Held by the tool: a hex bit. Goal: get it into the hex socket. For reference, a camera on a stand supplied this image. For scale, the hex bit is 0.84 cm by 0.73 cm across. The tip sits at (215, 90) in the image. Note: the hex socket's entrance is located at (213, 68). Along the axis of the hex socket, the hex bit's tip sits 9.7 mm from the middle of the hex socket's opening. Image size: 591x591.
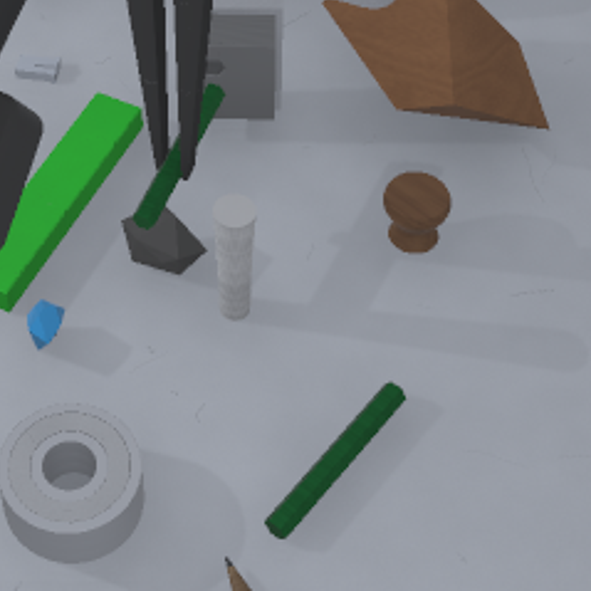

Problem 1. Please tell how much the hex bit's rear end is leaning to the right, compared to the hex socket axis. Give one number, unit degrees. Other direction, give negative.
-21
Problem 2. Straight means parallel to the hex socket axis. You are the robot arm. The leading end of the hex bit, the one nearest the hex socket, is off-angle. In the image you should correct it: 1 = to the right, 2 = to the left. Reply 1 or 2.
2
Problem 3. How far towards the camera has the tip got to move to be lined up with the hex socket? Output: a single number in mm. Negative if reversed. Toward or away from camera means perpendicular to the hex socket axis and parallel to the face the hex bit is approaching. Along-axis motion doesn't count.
1.4
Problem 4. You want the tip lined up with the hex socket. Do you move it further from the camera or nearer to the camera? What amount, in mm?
Nearer, 1.4 mm
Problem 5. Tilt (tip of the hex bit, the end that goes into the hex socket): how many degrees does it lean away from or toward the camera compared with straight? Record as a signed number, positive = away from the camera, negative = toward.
-3°
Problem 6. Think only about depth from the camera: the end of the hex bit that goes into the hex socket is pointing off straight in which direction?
Toward the camera
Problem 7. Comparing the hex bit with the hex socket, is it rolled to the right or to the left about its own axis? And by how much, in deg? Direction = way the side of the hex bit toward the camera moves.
Unclear from this view: somewhere between 21° left and 15° right. A closer look or another angle would help.
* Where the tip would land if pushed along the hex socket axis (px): (215, 71)
